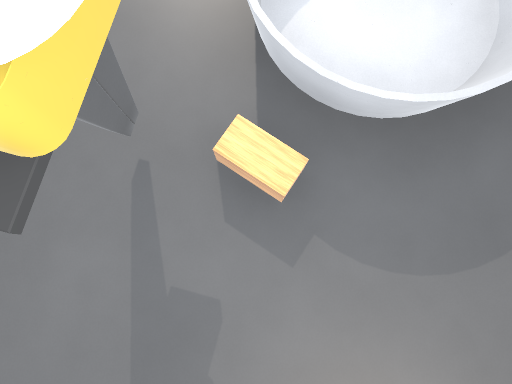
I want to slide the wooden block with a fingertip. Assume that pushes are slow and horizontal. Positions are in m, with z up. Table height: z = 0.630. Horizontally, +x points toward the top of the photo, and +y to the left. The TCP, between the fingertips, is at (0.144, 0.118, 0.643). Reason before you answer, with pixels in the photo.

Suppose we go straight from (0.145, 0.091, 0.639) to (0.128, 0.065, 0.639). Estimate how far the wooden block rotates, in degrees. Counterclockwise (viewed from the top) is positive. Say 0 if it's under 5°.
Center of mass: (260, 159)
Path: (184, 124) to (232, 156)
Looking along the push, its line passes 0.006 m right of the center of mass.
Pushing on the right turns it counterclockwise.
Answer: 15
